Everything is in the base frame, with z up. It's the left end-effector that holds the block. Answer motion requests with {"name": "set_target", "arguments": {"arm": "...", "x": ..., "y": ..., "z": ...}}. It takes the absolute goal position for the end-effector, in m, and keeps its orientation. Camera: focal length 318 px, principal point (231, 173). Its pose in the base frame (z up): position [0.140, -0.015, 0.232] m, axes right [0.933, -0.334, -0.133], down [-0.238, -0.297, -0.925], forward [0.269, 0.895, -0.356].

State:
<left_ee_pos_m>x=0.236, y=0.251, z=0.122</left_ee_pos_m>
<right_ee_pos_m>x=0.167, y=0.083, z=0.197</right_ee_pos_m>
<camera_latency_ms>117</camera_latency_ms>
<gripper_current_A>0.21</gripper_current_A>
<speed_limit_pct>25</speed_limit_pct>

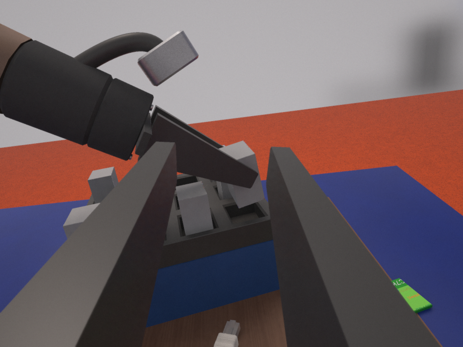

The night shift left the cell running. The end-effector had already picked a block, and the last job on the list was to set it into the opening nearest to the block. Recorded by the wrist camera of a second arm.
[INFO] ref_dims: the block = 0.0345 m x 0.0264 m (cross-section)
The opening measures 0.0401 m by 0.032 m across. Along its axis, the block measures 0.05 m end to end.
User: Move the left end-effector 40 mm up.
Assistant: {"name": "set_target", "arguments": {"arm": "left", "x": 0.236, "y": 0.251, "z": 0.162}}
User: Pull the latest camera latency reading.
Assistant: 117 ms
